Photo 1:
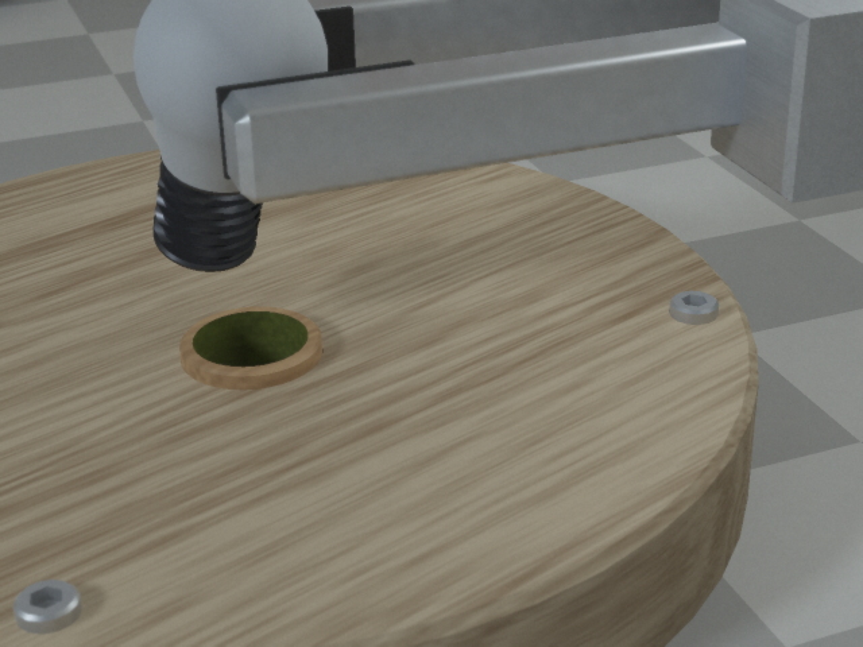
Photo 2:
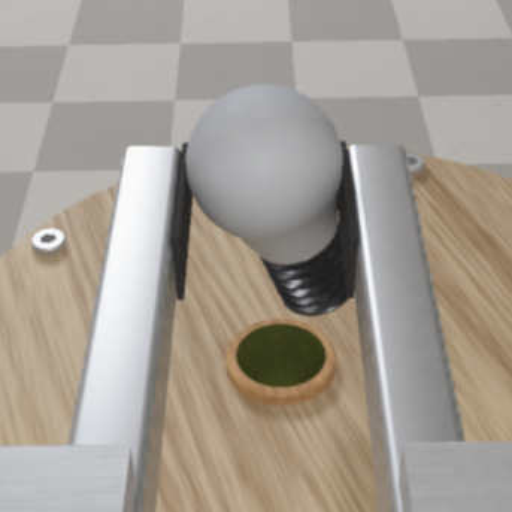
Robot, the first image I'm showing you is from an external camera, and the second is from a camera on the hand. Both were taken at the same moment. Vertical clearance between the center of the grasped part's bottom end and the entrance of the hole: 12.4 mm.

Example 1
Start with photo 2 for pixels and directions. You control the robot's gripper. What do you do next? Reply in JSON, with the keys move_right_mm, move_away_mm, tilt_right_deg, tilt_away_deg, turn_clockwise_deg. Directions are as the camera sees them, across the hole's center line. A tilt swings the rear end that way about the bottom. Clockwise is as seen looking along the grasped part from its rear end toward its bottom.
{"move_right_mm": -6.4, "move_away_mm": -4.0, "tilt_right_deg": 18, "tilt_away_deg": 9, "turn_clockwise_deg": 0}
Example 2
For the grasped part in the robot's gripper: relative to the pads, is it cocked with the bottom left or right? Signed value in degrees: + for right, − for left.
18
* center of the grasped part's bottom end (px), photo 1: (203, 239)
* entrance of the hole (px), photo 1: (250, 338)
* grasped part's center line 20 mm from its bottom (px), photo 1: (222, 119)
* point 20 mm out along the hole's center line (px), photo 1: (238, 201)
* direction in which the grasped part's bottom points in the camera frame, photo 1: [-0.21, 0.71, 0.67]
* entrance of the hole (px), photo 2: (280, 354)
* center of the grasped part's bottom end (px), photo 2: (320, 285)
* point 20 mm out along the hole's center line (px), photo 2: (281, 264)
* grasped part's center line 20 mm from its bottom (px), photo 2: (283, 204)
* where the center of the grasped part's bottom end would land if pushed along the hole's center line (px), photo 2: (318, 339)
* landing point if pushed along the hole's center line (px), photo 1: (211, 321)
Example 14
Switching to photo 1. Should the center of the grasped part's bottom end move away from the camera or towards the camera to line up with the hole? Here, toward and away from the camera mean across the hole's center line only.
towards
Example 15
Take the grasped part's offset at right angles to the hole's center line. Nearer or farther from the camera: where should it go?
nearer
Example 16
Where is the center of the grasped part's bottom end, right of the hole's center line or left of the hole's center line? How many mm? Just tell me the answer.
4.9 mm left
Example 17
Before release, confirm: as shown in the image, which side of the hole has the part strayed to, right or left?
Left
